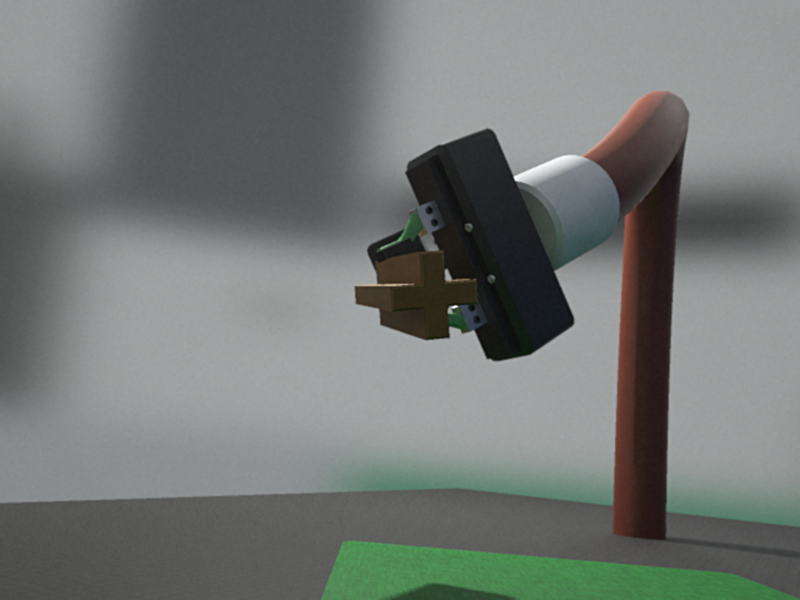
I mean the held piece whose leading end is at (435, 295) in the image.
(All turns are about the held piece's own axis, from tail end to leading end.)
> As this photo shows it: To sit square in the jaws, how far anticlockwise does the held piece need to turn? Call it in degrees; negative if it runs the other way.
19
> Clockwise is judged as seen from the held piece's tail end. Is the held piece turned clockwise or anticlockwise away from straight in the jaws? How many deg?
Anticlockwise, 19 deg
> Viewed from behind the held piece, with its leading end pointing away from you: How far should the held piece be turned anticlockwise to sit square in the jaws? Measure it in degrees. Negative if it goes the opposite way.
-19
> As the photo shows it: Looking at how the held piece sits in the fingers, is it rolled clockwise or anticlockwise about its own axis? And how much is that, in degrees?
Clockwise, 19 deg
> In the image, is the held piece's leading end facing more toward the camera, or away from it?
Toward
